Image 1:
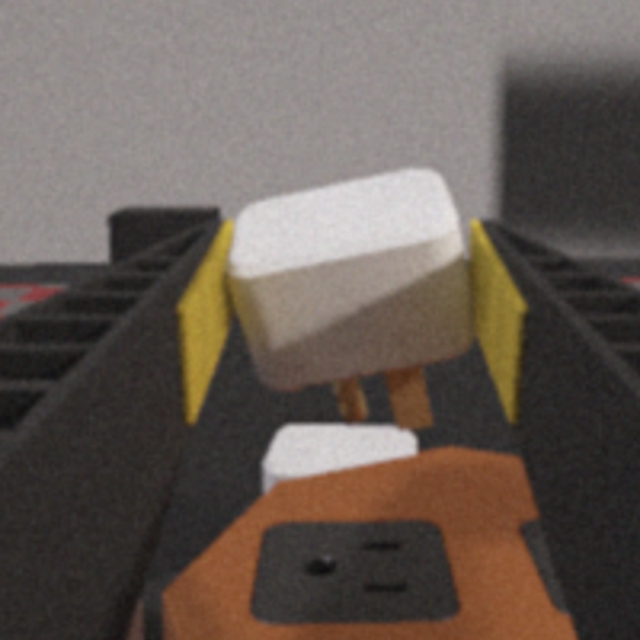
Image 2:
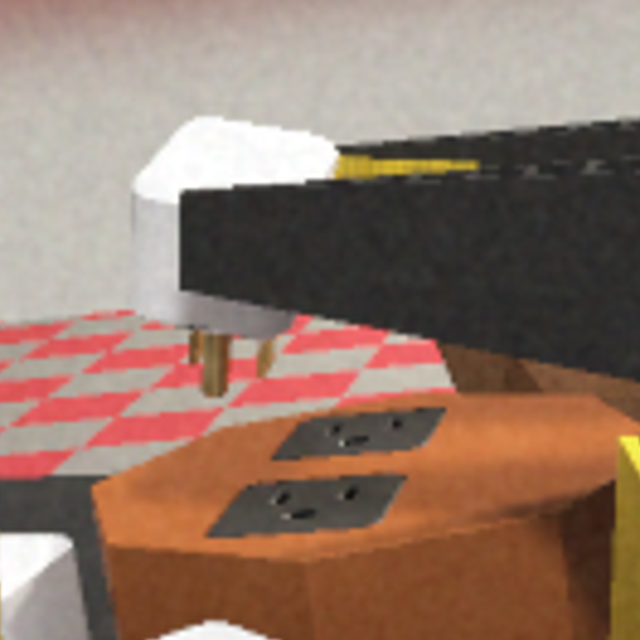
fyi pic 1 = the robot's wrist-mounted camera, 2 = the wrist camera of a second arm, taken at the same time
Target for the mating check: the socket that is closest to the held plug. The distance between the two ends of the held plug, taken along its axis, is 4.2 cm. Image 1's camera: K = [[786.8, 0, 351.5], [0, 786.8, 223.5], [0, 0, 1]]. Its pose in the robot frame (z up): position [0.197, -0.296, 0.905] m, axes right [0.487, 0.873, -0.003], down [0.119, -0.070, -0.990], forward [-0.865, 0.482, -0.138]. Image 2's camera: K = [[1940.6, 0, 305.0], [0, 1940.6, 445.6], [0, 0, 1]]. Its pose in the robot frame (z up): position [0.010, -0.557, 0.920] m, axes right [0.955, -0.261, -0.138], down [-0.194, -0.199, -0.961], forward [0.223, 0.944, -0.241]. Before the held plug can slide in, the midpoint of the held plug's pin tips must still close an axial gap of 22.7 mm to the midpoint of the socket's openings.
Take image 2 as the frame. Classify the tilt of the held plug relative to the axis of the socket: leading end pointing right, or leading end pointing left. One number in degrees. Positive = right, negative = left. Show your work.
Leading end at (223, 378)
30 mm back along its center line: (234, 224)
If it were straight, that would be at (197, 213)
The difference has a component of 34.5 px right
At about 5.75 px/mm, that's 34.5 / 5.75 = 6.0 mm
Its top leans asin(6.0 / 30) = 12° that way, so its leading end points left
So: -12
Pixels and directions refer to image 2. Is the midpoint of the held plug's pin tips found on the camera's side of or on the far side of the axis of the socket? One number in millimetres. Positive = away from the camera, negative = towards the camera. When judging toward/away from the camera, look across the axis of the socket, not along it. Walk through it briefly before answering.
Image 2: leading end at (223, 378), socket at (308, 504)
Image 1: leading end at (385, 411), socket at (353, 565)
Let g be the gap along the axis, d the offset away from image 2's camera, and s the offset to the right in image 2
s ≈ -11.8 mm
In image 2 it looks 24.5 mm out along the axis: 0.96 g + 0.27 d = 24.5
In image 1 it looks 6.2 mm across the axis (right is positive): 0.96 d + 0.29 s = 6.2
Solving: g = 22.7 mm, d = 10.0 mm
So: 10.0
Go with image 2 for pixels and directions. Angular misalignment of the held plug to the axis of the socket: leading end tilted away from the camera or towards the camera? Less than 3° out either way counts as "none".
Away
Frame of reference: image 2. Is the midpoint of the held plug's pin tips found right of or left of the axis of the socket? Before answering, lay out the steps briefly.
Leading end at (223, 378), socket at (308, 504)
Gap along the axis ≈ 22.7 mm
Pushed straight in, it lands at (241, 499)
Its miss has a component of 65.3 px left
Scale that way ≈ 5.55 px/mm
Offset = 65.3 / 5.55 = 11.8 mm
So: Left
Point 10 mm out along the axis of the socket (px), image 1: (353, 512)
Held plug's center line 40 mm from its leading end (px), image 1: (339, 222)
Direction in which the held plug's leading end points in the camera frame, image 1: [0.21, 0.89, 0.40]
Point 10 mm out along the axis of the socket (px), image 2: (300, 450)
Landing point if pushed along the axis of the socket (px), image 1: (385, 523)
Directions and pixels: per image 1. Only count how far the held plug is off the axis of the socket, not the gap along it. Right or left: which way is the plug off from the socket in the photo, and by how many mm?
Right, 5.9 mm
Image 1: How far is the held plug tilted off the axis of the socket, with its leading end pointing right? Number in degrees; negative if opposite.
12
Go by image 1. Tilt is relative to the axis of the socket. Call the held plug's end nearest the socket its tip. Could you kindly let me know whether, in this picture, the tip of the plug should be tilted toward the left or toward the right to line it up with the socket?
The tip should be tilted toward the left.
